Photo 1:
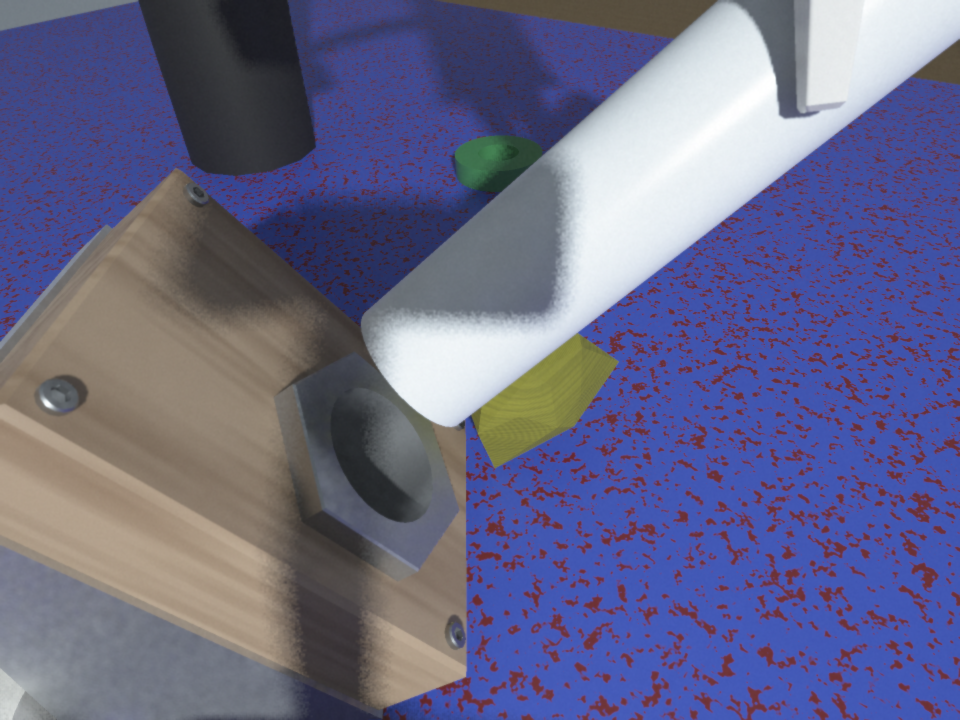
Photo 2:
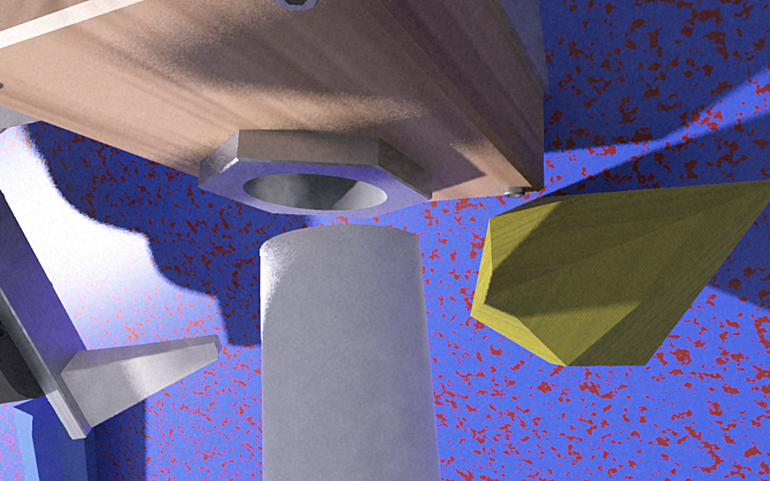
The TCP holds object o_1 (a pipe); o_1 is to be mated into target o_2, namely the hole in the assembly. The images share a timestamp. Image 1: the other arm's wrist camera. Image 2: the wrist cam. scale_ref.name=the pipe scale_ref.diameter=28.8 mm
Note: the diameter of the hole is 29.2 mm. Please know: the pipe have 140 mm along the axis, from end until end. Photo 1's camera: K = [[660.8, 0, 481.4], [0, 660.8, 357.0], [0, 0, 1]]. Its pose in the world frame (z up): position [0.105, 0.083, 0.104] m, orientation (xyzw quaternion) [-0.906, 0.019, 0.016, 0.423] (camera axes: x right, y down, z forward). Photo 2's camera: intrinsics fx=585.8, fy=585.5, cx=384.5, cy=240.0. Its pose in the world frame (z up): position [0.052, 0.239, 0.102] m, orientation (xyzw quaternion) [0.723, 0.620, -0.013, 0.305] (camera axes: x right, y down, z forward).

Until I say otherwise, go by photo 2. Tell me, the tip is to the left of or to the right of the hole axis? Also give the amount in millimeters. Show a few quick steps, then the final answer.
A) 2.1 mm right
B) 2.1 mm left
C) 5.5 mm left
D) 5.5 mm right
Tip at [341, 248], hole at [315, 194]
Gap along the axis ≈ 12.8 mm
Pushed straight in, it lands at [344, 180]
Its miss has a component of 28.1 px to the right
Scale that way ≈ 5.15 px/mm
Offset = 28.1 / 5.15 = 5.5 mm
Answer: D
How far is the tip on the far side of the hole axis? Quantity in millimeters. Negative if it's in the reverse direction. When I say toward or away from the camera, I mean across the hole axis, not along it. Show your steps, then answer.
Photo 2: tip at [341, 248], hole at [315, 194]
Photo 1: tip at [414, 366], hole at [385, 452]
Let g be the gap along the axis, d the offset away from photo 2's camera, and s the offset to the right in photo 2
s ≈ 5.5 mm
In photo 2 it looks 9.6 mm out along the axis: 0.97 g + 0.25 d - 0.01 s = 9.6
In photo 1 it looks -11.8 mm across the axis (down is positive): 1.0 d - 0.06 s = -11.8
Solving: g = 12.9 mm, d = -11.5 mm
Answer: -11.5
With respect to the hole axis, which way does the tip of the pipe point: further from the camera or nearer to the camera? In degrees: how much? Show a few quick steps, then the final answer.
If it were straight, the pipe would be seen about 81° from end-on
It's seen about 74° from end-on
Its rear end leans 81 - 74 = 7° nearer to the camera, so its tip points further from the camera
Answer: 7 deg further
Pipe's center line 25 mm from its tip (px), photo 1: [510, 287]
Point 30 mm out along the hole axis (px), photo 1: [506, 382]
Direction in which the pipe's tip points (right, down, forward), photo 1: [-0.75, 0.60, 0.29]
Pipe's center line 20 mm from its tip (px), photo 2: [346, 360]
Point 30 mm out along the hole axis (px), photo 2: [306, 343]
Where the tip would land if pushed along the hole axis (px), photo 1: [367, 396]
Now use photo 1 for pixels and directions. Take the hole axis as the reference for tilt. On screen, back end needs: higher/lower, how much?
Lower, 7°
